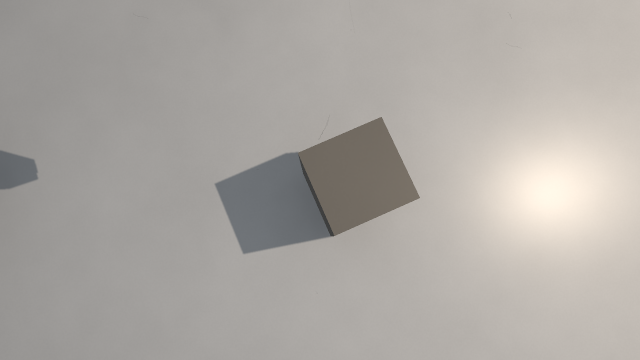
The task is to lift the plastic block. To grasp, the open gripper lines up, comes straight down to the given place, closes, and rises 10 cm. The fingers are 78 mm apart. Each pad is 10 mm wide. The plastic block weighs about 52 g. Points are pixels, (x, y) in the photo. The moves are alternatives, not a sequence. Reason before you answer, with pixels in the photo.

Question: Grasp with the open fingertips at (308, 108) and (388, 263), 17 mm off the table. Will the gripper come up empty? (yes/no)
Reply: Way in: clear.
The fingers overlap it by 33 mm from their tips.
Width at the pads: 33 mm
Once gripped, the pads press on it head-on.
Weight: about 52 g
Center of mass: (353, 184), 1 mm horizontally from the middle of where it's gripped
The pads can hold that.
Answer: no

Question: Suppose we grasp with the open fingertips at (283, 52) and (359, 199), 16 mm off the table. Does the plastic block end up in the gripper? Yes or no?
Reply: Way in: a finger hits the plastic block at (379, 187).
Answer: No

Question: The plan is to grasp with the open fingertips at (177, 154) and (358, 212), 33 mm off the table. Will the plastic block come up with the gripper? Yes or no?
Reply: Way in: a finger hits the plastic block at (367, 198).
Answer: No

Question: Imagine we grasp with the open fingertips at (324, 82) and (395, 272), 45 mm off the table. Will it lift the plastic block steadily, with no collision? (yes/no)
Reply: Way in: clear.
The fingers overlap it by 5 mm from their tips.
Width at the pads: 33 mm
Once gripped, the pads press on it head-on.
Weight: about 52 g
Center of mass: (353, 184), 1 mm horizontally from the middle of where it's gripped
The pads can hold that.
Answer: yes

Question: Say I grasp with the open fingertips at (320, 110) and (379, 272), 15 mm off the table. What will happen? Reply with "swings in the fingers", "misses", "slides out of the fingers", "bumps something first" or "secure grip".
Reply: Way in: clear.
The fingers overlap it by 35 mm from their tips.
Width at the pads: 33 mm
Once gripped, the pads press on it head-on.
Weight: about 52 g
Center of mass: (353, 184), 1 mm horizontally from the middle of where it's gripped
The pads can hold that.
Answer: secure grip
